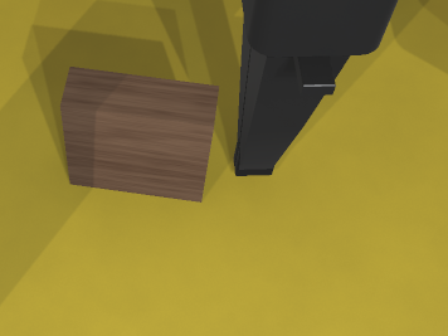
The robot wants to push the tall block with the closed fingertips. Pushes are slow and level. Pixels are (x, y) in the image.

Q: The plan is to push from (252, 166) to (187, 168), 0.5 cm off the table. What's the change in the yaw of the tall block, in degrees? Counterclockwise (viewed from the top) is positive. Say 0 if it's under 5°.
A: 0
